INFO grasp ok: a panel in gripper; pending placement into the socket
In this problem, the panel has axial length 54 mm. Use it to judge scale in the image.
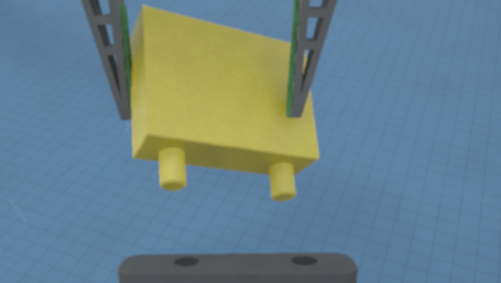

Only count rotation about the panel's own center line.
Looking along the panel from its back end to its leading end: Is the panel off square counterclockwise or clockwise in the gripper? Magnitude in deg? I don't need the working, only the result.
Counterclockwise, 27°
